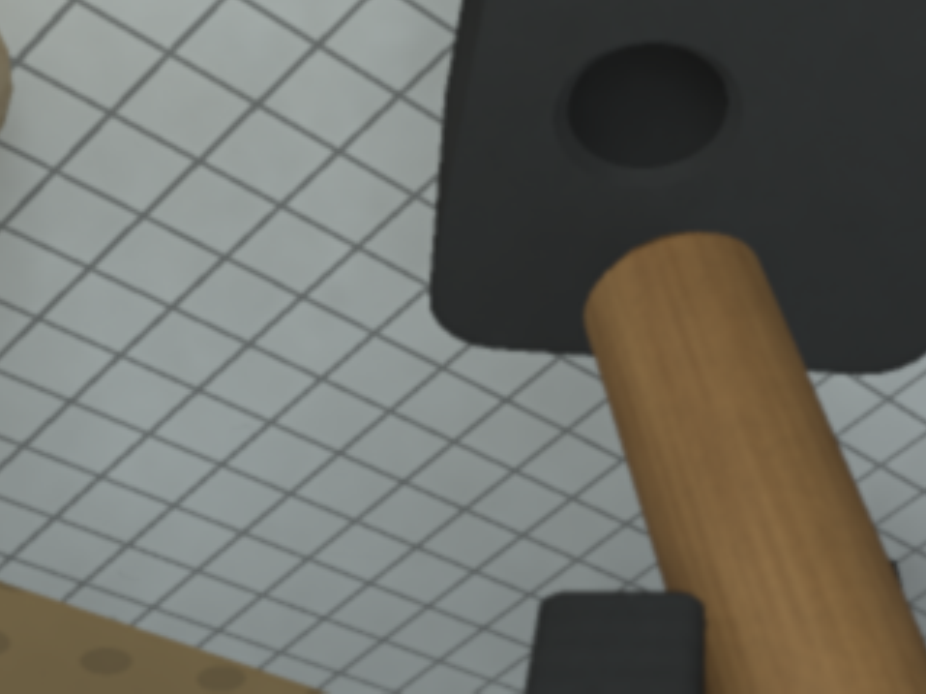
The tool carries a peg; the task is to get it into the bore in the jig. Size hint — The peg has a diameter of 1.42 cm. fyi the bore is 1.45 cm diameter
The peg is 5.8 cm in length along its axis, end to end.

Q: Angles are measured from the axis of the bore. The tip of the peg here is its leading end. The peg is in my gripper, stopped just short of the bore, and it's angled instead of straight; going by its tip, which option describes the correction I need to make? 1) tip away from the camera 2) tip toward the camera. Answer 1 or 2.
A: 1
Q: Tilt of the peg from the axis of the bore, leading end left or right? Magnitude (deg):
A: Left, 11.2 deg
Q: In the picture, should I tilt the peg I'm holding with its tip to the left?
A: No
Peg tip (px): (667, 278)
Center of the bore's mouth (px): (649, 117)
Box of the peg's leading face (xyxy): [603, 232, 728, 322]
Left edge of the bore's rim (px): (568, 126)
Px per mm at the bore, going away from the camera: 8.6
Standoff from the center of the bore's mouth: 20.0 mm
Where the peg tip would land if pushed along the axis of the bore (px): (649, 116)
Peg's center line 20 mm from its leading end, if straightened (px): (690, 496)
